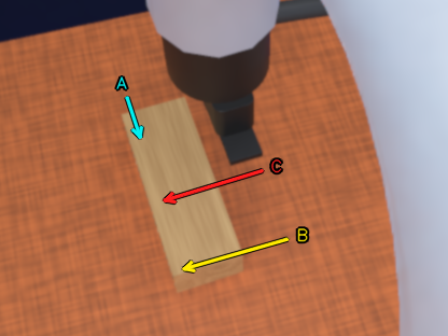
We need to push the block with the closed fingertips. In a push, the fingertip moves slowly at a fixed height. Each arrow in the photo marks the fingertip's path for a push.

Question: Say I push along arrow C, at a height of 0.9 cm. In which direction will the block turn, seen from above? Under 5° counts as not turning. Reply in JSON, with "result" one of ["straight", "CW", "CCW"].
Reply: {"result": "straight"}
